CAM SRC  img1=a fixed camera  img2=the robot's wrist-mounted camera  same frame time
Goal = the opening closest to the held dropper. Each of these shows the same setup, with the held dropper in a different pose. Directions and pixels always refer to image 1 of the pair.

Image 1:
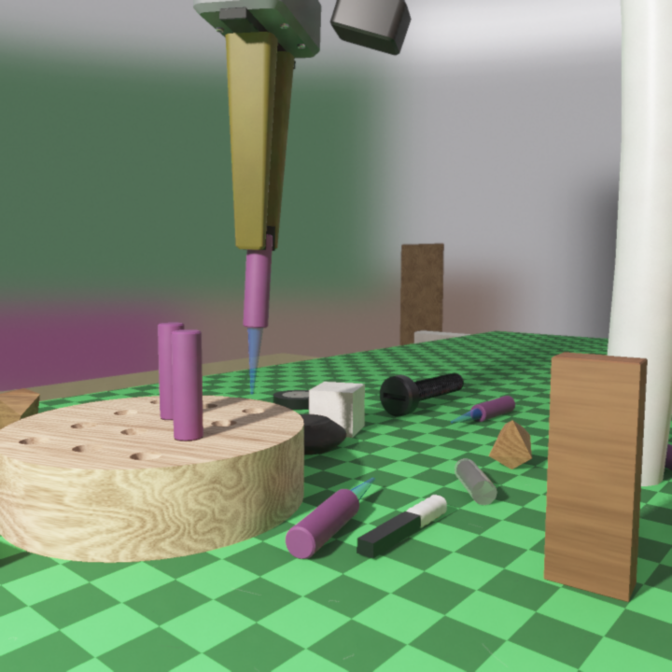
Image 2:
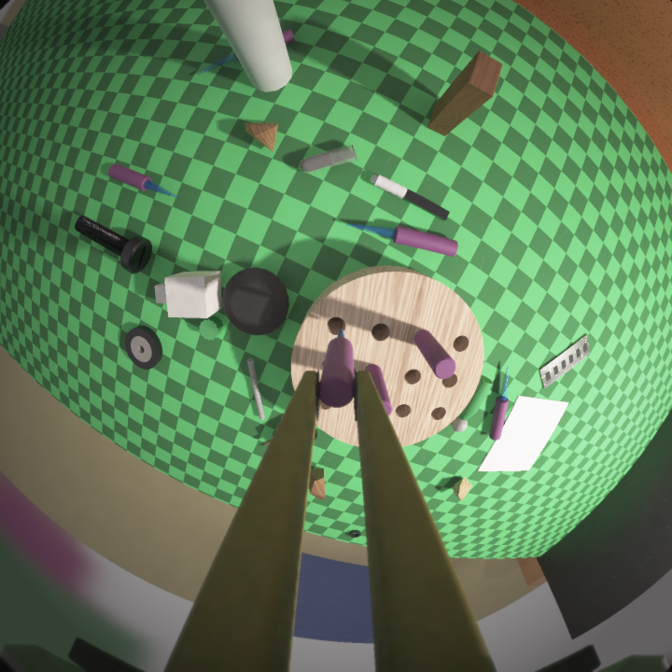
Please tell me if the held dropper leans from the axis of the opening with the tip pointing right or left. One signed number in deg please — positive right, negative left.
-3
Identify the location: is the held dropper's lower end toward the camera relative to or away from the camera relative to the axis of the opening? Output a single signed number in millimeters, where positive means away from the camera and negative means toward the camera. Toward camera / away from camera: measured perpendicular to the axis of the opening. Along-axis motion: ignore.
-4.5
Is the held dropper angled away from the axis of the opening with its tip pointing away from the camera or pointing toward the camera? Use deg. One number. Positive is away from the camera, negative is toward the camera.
-1
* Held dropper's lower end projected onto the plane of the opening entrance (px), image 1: (252, 412)

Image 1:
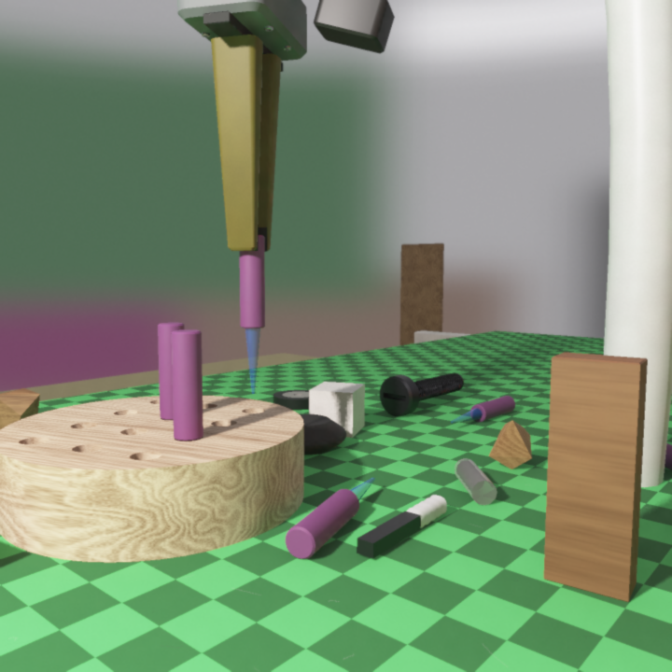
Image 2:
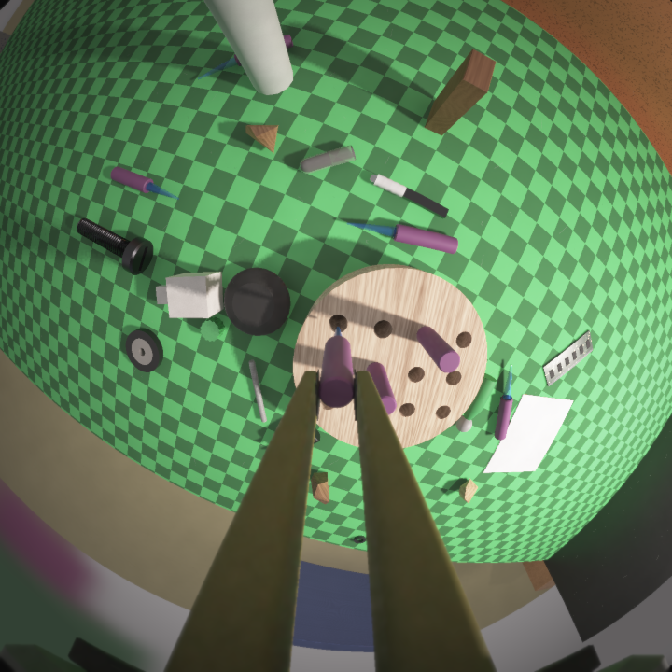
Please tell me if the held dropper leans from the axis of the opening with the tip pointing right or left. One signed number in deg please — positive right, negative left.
0
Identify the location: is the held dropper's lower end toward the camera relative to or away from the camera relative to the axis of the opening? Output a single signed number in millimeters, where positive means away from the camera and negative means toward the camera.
0.0
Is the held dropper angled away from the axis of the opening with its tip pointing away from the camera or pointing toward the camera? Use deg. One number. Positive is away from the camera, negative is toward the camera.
0
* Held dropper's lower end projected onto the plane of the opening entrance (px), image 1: (253, 410)

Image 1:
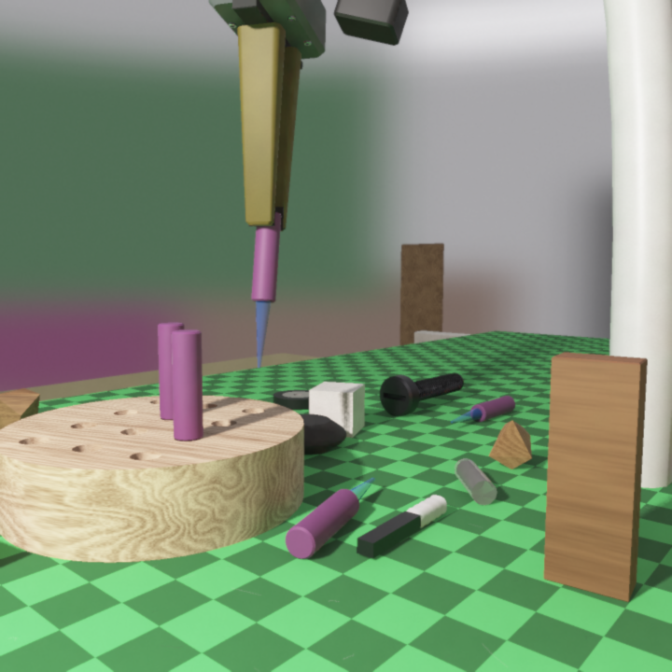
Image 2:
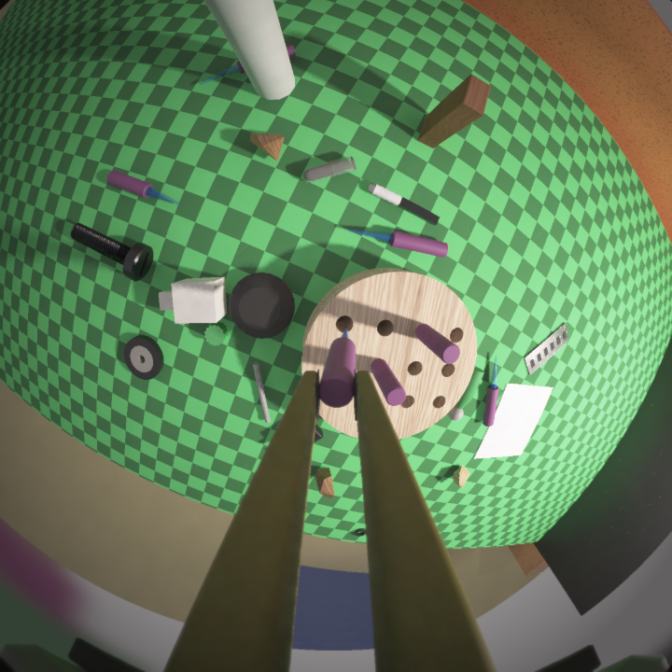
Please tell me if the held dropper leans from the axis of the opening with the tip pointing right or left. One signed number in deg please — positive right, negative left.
-4
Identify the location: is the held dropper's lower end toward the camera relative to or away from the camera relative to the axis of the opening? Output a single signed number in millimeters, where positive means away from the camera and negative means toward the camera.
1.0
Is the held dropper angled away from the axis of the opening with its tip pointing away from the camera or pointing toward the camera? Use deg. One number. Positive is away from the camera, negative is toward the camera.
-9
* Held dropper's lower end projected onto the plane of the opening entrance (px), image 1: (259, 410)
